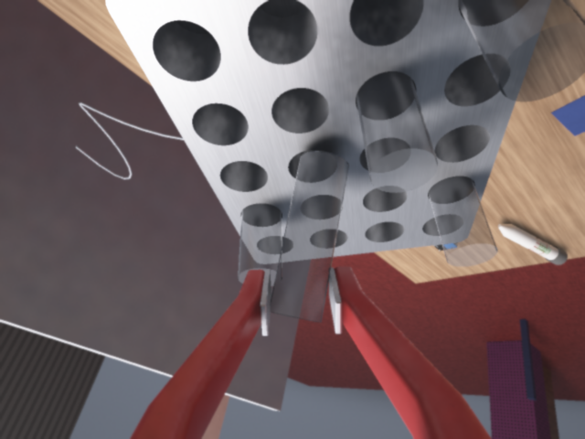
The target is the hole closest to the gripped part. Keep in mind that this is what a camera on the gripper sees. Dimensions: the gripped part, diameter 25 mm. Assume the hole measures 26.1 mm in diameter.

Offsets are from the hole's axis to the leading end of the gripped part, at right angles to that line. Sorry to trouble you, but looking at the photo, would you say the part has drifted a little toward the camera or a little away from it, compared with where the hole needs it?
toward
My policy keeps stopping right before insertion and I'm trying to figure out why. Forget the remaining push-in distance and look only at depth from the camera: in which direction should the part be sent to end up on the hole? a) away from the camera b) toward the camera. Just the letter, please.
a
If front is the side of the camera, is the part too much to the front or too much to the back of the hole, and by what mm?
Too much to the front, 9 mm.
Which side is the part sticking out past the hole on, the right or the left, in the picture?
right
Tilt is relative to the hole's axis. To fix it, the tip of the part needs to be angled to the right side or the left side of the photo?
It needs to be angled to the left side.
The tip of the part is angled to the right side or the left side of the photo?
It is angled to the right side.
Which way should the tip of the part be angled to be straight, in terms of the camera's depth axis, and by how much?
Away from the camera, 20°
